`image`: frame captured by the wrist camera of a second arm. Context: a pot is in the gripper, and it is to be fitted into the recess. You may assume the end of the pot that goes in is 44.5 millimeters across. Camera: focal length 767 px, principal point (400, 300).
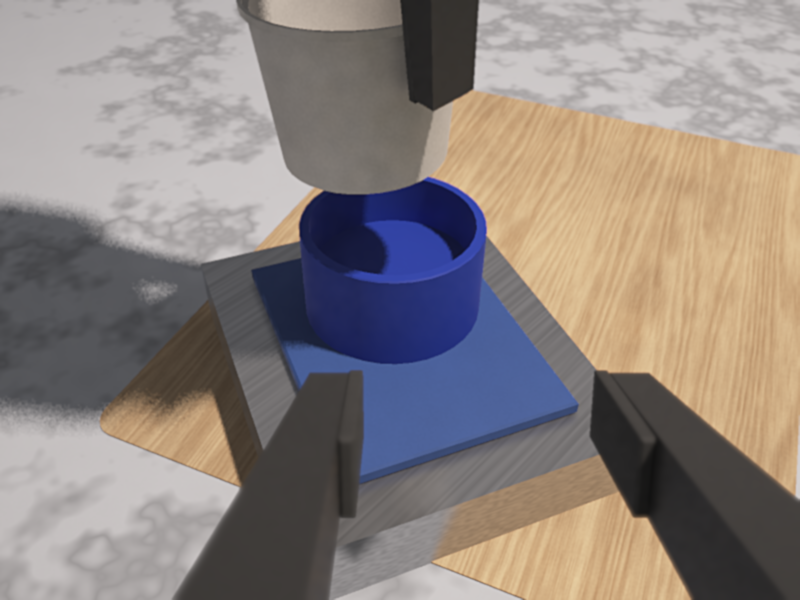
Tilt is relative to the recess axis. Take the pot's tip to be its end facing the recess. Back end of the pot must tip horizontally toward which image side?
Right

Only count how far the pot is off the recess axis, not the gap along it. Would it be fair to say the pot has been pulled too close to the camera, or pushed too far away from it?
pulled

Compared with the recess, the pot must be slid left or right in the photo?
Right
